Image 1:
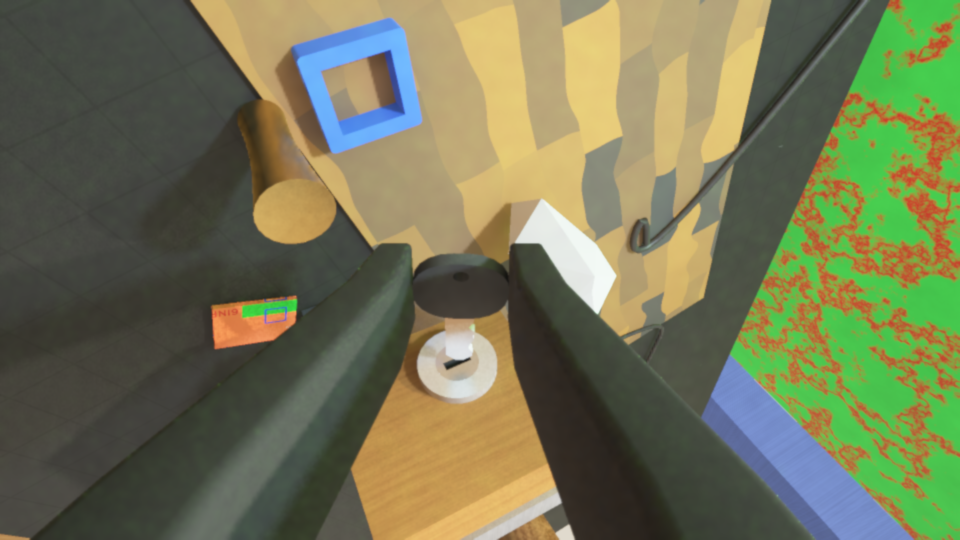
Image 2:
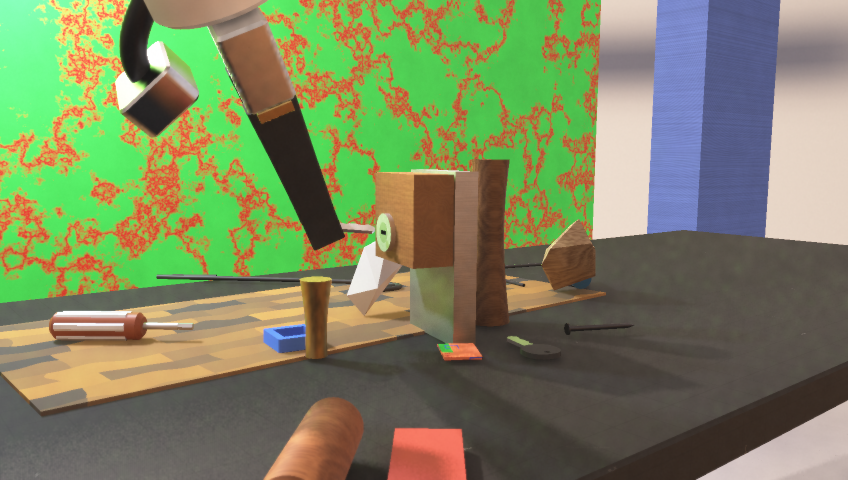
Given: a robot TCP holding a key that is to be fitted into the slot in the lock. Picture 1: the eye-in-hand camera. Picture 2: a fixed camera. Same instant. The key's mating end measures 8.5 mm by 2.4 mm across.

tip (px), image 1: x=459, y=356
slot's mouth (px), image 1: x=457, y=361
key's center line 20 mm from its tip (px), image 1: x=460, y=324
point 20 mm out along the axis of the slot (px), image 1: x=454, y=326
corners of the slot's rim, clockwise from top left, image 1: x=442, y=363, x=467, y=352, x=471, y=359, x=446, y=370
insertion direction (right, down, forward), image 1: [0.00, 0.67, 0.74]
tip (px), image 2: x=374, y=229
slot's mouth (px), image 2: x=383, y=232
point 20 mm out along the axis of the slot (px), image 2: x=356, y=233
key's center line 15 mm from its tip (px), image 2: x=354, y=228
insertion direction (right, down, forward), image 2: [0.90, -0.04, 0.43]
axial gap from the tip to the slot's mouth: 6.7 mm
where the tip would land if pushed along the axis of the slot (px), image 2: x=383, y=229
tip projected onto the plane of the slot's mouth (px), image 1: x=460, y=367
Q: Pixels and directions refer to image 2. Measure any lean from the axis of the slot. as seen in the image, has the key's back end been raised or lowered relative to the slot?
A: it's been raised.
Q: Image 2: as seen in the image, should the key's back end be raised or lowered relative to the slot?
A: it should be lowered.
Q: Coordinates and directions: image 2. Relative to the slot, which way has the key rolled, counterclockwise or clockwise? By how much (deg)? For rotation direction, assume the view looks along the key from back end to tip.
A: 27 deg clockwise
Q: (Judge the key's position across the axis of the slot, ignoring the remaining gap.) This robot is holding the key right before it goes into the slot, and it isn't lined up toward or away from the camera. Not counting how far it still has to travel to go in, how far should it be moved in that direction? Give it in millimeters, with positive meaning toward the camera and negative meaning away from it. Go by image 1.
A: -2.2 mm
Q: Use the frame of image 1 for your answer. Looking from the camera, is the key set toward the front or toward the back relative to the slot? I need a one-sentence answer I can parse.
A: It is set toward the front.
